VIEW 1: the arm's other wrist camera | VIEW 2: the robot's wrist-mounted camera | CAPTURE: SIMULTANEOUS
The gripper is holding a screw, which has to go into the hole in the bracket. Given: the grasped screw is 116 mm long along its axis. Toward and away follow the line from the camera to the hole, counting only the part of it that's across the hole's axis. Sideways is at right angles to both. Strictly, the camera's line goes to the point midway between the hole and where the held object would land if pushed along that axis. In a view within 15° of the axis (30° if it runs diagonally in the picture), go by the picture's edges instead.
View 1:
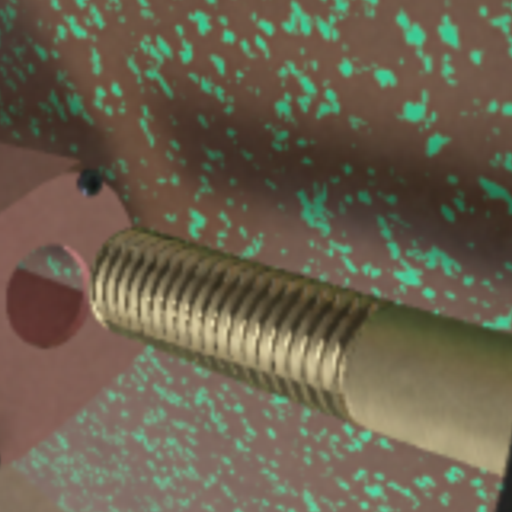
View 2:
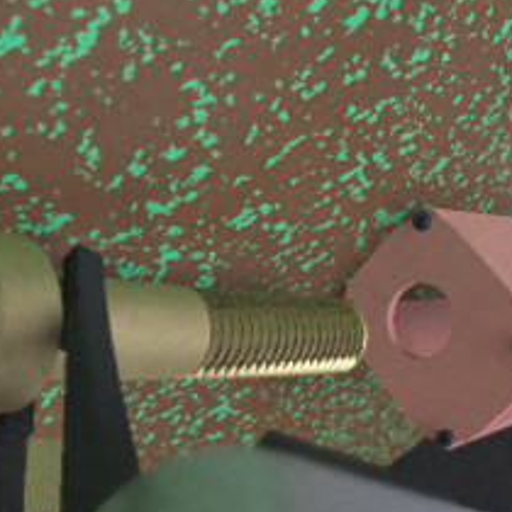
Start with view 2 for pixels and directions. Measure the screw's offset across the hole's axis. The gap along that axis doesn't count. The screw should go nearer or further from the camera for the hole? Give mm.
Nearer, 9 mm.
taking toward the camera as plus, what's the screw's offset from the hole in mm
-9 mm
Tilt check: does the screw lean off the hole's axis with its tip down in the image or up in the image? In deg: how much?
Down, 3.6 deg
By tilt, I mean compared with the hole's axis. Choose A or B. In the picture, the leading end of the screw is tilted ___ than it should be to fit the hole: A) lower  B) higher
A
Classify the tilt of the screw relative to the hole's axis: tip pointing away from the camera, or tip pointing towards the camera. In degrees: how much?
Away, 1.8 deg
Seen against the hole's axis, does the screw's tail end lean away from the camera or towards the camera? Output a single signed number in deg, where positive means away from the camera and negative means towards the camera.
-1.8
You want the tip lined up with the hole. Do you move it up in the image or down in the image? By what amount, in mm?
Up, 2 mm
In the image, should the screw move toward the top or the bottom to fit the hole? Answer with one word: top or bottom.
top
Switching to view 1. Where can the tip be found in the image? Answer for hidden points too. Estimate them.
(128, 279)
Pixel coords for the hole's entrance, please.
(50, 296)
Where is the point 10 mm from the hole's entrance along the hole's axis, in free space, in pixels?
(76, 307)
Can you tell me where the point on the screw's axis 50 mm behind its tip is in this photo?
(330, 348)
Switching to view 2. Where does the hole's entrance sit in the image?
(419, 320)
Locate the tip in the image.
(336, 336)
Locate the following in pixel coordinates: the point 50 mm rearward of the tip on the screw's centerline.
(209, 333)
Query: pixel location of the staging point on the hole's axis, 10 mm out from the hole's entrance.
(401, 322)
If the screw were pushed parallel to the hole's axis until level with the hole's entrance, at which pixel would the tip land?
(392, 330)
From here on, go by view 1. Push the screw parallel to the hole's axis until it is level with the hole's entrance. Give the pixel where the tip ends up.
(47, 252)
